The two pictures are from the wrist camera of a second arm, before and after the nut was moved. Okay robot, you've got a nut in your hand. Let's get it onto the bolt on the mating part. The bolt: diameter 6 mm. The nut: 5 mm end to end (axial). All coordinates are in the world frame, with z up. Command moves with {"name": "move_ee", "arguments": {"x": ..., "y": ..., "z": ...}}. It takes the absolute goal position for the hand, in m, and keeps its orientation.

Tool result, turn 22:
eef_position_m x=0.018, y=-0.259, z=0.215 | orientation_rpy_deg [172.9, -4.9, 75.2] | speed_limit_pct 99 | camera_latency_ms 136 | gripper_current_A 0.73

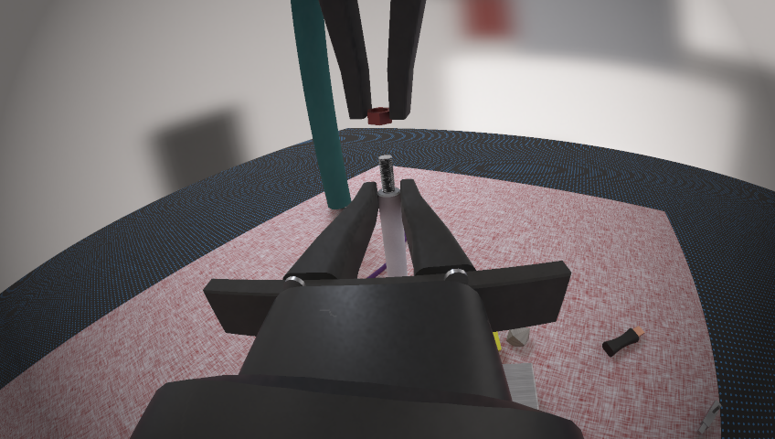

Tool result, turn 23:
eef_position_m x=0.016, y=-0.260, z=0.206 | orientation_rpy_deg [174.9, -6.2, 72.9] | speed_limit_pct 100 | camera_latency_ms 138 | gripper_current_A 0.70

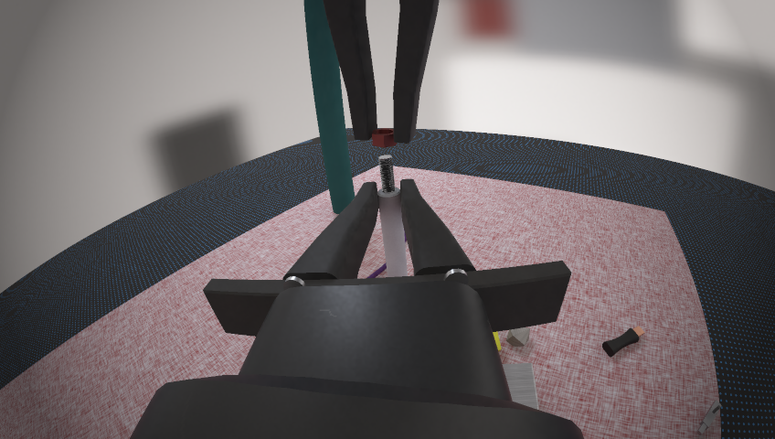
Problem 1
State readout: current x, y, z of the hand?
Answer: x=0.016, y=-0.260, z=0.206
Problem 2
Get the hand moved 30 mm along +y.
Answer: {"name": "move_ee", "arguments": {"x": 0.016, "y": -0.230, "z": 0.206}}
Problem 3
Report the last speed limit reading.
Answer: 100%
